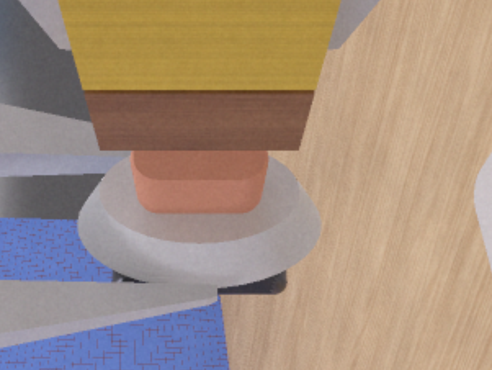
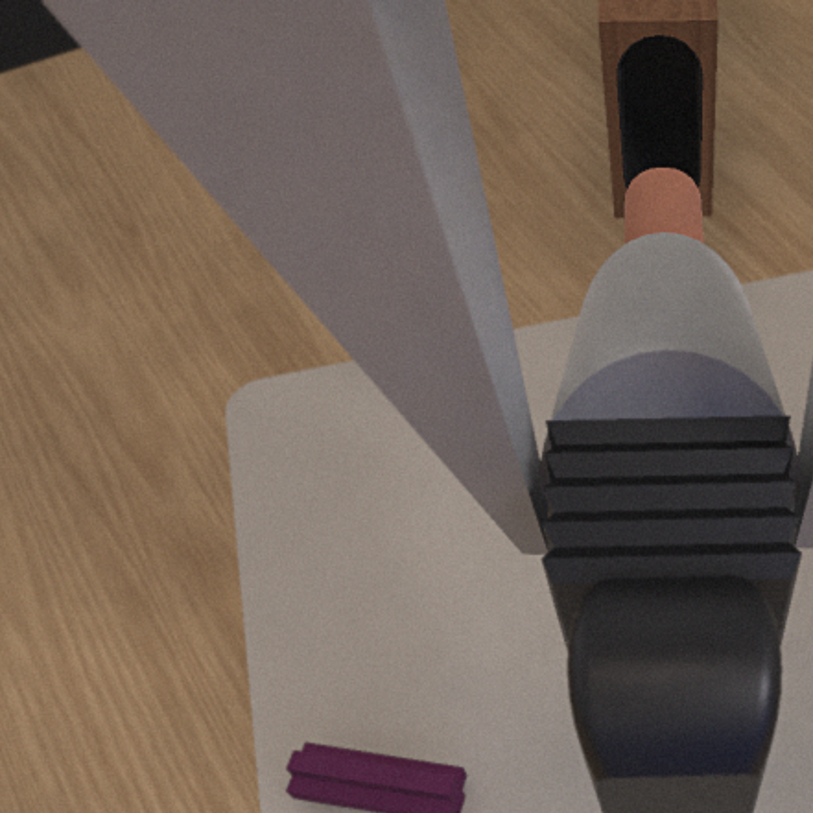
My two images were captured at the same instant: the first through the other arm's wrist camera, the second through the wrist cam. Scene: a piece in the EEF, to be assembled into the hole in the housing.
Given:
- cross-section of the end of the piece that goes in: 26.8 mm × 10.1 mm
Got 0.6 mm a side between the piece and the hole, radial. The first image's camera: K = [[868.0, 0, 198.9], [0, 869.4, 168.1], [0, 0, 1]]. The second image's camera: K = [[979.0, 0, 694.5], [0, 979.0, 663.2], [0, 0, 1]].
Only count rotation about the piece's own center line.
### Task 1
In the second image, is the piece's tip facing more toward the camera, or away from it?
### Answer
Away
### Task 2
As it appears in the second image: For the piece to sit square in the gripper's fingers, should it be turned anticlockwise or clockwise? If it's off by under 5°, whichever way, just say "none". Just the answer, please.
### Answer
none
